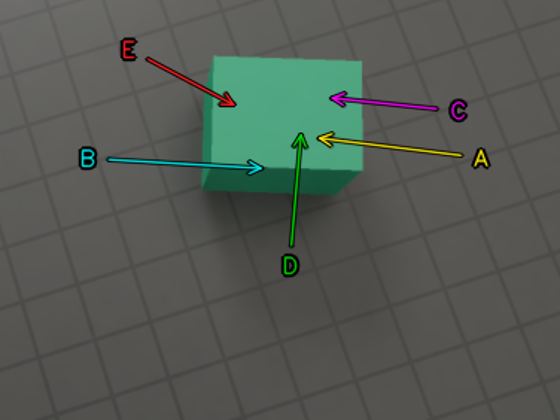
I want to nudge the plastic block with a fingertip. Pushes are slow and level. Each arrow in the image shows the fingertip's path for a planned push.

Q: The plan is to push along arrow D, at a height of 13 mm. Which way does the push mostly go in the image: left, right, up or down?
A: up

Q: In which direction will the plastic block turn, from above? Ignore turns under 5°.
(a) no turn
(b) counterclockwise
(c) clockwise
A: b
